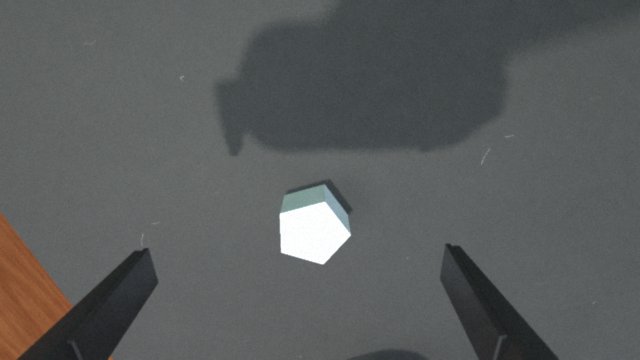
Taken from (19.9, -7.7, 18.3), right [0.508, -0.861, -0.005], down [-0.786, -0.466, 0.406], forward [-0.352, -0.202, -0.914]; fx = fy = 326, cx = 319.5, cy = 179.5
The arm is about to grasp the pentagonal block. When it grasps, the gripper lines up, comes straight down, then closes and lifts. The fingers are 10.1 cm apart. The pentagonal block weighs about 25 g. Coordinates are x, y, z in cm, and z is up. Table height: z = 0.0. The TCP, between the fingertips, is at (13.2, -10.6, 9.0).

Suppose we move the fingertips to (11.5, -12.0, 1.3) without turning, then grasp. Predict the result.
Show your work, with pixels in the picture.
Open fingertips: (228, 209) and (398, 206)
Their height above the table: 1.3 cm
Way in: clear.
The fingers overlap it by 1.1 cm from their tips.
Width at the pads: 3.6 cm
Once gripped, the pads press on it about 20° from head-on.
Weight: about 25 g
Center of mass: (312, 223), 1.2 cm horizontally from the middle of where it's gripped
The pads can hold that.
Answer: It's held firmly, and lifts cleanly.
